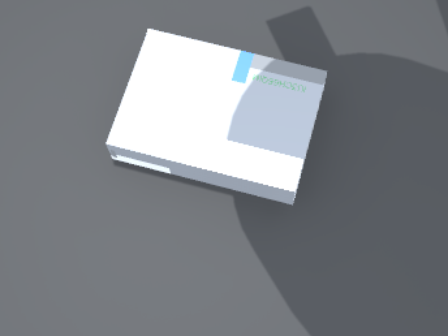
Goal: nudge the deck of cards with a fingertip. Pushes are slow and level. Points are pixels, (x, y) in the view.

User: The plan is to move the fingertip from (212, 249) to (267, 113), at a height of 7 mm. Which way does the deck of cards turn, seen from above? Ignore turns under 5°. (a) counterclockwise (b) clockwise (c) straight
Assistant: a

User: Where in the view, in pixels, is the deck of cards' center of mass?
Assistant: (219, 115)

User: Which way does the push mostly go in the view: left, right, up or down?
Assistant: up
